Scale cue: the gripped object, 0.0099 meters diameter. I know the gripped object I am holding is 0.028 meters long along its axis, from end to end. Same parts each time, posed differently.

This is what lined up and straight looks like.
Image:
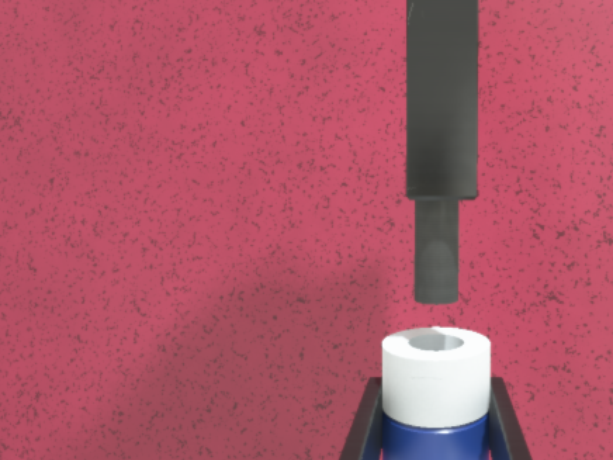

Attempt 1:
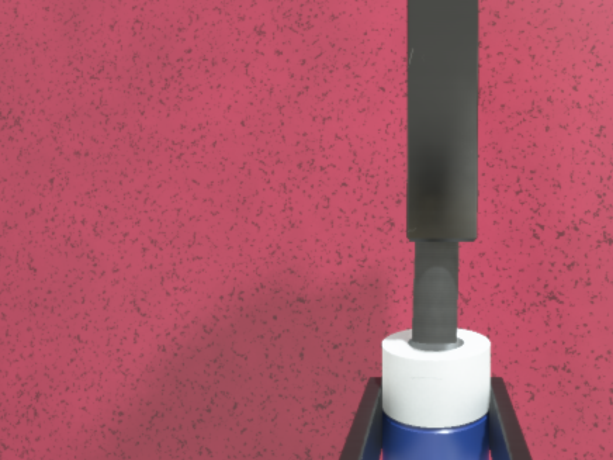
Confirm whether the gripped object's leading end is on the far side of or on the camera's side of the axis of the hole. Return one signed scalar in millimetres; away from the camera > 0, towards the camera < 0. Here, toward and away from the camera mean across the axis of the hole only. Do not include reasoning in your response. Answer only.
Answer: -3.5
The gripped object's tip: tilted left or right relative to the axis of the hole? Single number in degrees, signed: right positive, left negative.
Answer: -1
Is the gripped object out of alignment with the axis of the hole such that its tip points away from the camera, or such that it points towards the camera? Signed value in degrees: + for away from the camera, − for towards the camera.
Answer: -11
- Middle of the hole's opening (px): [436, 342]

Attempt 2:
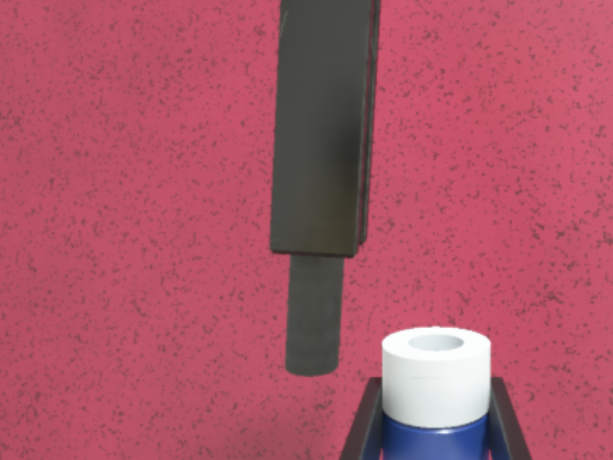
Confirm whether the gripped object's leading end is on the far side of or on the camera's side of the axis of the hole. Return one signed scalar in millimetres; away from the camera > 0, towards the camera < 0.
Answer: -15.1
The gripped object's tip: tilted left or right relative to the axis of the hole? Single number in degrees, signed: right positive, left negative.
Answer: -3
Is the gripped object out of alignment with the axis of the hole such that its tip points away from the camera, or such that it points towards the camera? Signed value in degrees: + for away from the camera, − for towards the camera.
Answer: 3
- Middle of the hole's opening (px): [436, 342]

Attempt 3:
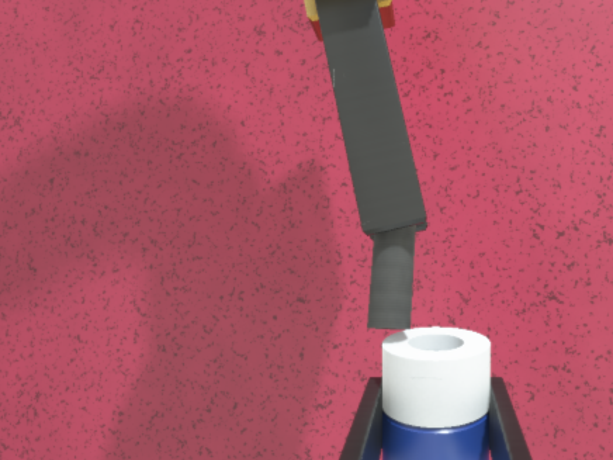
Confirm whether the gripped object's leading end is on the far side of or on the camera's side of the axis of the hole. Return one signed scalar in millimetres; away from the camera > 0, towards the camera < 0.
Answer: 2.3
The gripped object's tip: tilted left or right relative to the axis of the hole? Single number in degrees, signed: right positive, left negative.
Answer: -3
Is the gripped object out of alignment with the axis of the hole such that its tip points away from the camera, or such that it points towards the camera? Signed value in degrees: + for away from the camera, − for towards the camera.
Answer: -18
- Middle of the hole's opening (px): [436, 342]

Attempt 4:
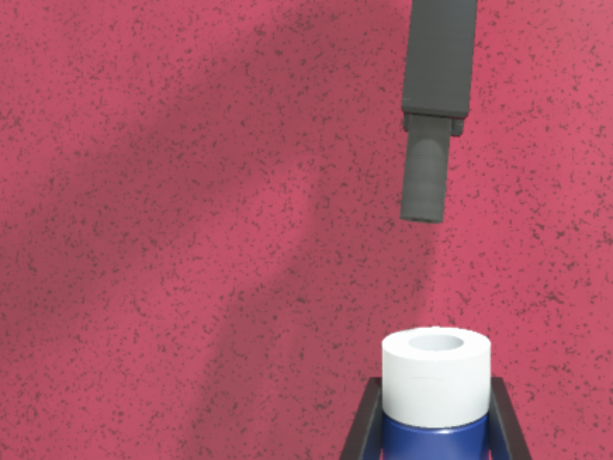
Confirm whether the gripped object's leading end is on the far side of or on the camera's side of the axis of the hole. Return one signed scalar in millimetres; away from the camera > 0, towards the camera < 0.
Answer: 1.4
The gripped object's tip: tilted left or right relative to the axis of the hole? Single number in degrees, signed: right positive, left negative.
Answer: -5
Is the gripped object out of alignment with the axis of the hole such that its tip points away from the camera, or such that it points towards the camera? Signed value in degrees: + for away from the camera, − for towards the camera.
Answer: -11
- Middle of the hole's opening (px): [436, 342]

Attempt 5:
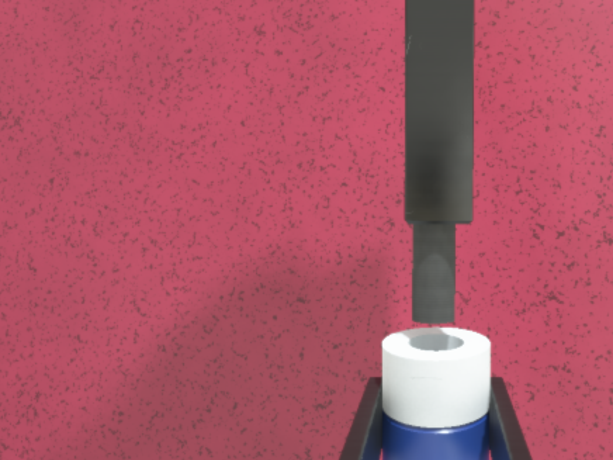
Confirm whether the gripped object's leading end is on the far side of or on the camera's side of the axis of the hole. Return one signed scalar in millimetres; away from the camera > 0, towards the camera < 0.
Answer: 2.5
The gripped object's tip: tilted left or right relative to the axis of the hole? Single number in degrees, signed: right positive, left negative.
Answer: 0
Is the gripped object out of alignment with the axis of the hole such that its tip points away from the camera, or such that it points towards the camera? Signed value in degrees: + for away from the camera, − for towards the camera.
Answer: -5
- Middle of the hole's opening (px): [436, 342]

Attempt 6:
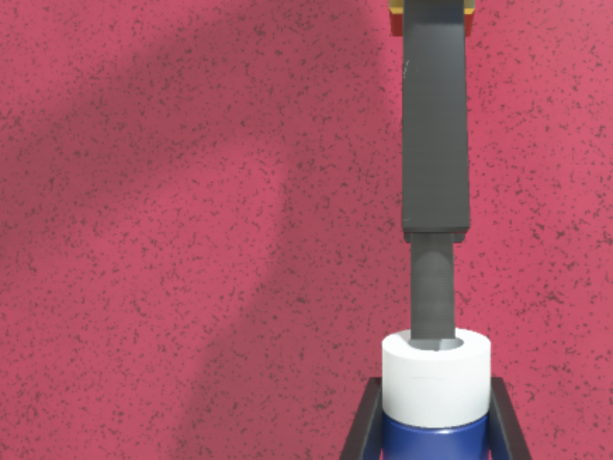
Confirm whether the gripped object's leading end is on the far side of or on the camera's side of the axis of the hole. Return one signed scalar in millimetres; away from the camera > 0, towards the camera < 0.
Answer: -2.5
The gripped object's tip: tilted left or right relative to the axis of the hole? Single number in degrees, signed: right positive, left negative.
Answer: 1
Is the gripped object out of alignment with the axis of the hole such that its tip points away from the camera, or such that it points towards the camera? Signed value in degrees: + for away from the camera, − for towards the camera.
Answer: -16
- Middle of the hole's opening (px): [436, 342]

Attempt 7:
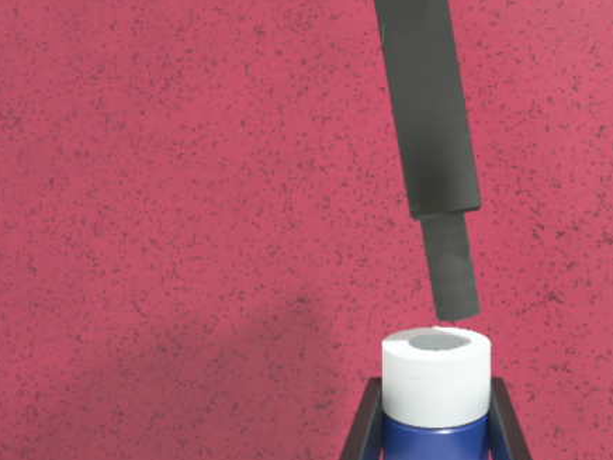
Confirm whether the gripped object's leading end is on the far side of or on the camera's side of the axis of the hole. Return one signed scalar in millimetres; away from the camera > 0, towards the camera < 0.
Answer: -1.7
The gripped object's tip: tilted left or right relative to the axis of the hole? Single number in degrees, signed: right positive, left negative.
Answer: 10
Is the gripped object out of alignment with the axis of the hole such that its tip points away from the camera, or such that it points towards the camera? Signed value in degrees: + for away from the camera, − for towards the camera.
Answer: 0
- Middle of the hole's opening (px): [436, 342]
